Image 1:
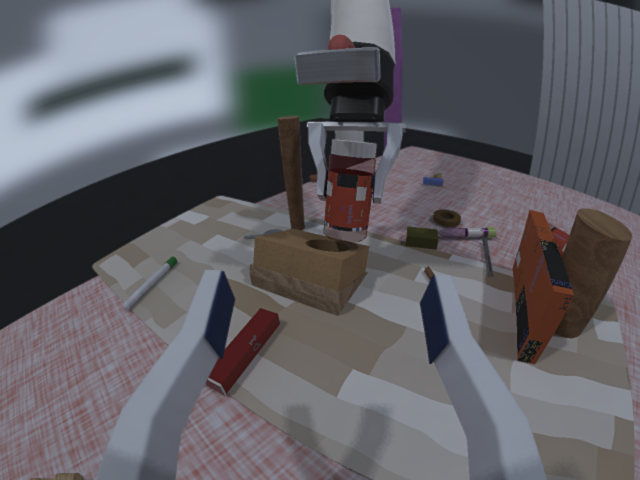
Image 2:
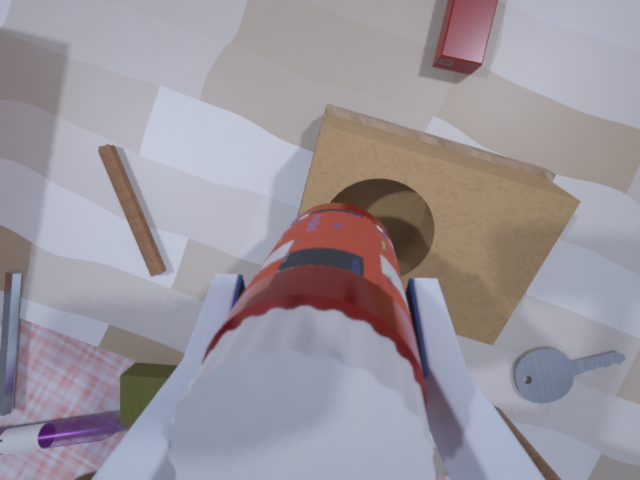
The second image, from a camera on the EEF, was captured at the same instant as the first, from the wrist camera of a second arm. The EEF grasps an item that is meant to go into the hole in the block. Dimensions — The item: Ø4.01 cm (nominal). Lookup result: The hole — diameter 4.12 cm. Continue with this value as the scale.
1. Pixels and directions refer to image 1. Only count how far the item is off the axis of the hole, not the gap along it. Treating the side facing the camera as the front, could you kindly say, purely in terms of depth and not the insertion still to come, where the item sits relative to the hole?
Behind it
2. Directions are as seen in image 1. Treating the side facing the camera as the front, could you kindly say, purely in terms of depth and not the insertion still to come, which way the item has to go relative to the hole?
Toward the front
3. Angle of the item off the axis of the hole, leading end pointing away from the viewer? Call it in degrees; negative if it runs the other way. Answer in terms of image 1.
7
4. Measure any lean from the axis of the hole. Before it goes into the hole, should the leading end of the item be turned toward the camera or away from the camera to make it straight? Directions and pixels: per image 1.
toward
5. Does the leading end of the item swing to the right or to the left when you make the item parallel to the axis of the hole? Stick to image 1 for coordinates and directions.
Left
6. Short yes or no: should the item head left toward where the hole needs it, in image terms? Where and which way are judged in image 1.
Yes
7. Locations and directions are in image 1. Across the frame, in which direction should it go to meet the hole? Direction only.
left
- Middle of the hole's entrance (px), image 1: [327, 245]
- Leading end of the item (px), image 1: [344, 235]
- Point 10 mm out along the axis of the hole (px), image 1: [329, 234]
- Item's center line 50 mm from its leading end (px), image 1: [350, 181]
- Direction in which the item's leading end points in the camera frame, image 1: [-0.08, 0.93, 0.37]
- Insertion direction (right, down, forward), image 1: [-0.12, 0.96, 0.25]
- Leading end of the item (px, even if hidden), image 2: [336, 257]
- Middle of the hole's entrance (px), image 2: [376, 233]
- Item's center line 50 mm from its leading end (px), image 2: [322, 332]
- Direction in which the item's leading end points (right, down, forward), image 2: [0.11, -0.30, 0.95]
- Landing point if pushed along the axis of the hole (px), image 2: [338, 244]
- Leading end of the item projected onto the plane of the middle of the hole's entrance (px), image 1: [343, 246]
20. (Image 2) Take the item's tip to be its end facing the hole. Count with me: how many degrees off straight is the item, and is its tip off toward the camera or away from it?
7 degrees, away from the camera.
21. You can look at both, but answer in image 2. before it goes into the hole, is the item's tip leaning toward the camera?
no
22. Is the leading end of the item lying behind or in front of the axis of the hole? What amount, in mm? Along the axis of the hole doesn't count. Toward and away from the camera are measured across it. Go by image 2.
Behind, 5.7 mm
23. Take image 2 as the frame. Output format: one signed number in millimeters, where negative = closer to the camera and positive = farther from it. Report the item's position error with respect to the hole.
5.7
